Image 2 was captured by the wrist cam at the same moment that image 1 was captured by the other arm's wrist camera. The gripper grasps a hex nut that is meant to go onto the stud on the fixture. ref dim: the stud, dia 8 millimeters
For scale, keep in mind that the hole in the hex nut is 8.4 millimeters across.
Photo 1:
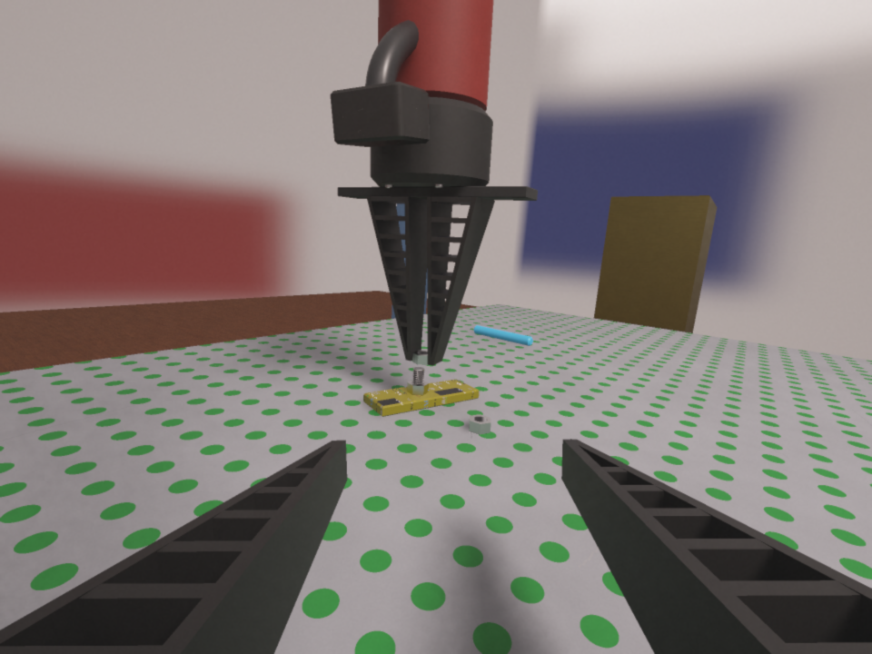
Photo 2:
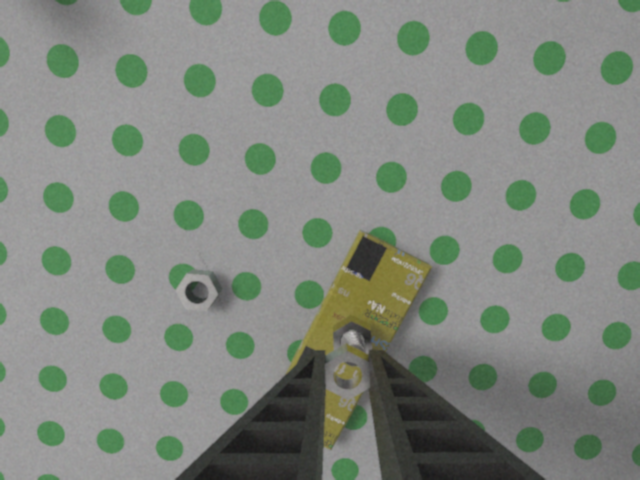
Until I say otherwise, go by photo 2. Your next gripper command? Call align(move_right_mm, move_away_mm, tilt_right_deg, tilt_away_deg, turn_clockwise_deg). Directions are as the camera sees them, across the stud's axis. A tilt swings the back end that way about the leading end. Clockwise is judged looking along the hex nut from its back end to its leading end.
align(2.4, -1.3, 0, 3, 0)
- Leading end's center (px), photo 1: x=423, y=362
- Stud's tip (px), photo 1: x=418, y=368
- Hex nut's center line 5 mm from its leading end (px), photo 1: x=423, y=355
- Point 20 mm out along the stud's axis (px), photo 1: x=420, y=339
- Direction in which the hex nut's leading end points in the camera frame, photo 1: [-0.04, 0.97, 0.25]
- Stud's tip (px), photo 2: x=353, y=355
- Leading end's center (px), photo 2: x=347, y=366
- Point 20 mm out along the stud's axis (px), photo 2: x=357, y=387
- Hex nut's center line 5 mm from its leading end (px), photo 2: x=347, y=373
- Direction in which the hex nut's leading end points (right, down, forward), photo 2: [0.00, -0.11, 0.99]
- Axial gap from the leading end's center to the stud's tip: 4.4 mm
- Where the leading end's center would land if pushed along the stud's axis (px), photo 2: x=346, y=359
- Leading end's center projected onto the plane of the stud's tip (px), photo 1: x=422, y=368
